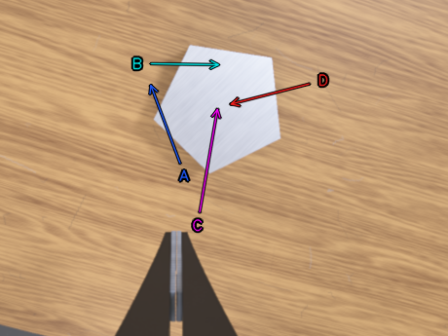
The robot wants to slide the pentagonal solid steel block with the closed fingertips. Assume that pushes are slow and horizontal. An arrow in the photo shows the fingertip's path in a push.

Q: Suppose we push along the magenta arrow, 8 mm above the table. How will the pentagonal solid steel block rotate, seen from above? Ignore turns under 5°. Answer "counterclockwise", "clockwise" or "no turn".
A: no turn
